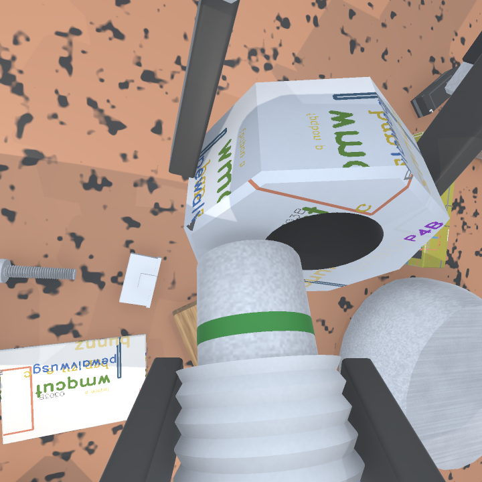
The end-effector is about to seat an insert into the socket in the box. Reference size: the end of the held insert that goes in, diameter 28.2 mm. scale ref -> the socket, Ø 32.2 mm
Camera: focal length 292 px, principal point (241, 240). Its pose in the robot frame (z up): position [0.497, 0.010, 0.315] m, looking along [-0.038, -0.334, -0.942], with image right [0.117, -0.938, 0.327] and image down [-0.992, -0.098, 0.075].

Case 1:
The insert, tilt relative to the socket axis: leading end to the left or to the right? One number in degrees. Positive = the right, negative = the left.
-3

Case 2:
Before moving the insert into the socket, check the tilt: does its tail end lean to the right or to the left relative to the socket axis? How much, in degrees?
right, 3°

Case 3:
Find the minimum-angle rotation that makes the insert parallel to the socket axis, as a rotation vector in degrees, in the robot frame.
[-2, 1, -4]

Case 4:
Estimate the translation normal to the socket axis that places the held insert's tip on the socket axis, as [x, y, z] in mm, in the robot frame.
[3.9, -17.9, 8.4]

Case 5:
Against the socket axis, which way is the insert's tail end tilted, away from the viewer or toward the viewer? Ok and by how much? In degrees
away, 3°

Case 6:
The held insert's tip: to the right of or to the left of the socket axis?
left

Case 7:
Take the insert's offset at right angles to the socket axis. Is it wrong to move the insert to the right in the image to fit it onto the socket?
No

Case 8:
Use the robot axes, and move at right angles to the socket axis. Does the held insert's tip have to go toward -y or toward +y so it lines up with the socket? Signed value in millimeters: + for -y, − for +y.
18

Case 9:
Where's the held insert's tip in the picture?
(248, 262)

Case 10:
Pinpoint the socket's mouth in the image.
(320, 246)

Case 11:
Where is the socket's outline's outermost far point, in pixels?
(317, 269)

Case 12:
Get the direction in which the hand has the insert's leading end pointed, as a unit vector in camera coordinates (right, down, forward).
[-0.08, -0.88, 0.46]

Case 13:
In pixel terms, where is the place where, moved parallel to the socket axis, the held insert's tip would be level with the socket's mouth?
(247, 251)
